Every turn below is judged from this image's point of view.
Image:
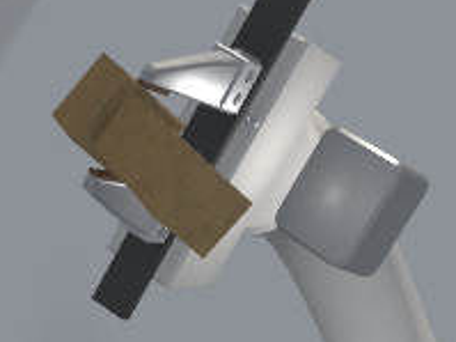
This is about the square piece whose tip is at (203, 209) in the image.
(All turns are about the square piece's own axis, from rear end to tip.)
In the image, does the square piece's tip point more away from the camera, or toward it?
Toward
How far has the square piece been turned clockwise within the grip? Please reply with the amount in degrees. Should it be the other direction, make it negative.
13
